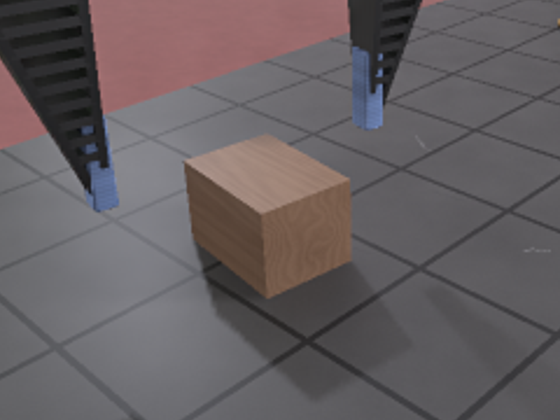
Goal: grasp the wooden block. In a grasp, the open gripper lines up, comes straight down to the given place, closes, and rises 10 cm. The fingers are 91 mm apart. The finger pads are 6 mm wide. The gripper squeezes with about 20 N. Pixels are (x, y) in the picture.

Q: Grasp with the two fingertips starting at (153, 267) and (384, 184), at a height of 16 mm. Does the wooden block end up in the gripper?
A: Yes
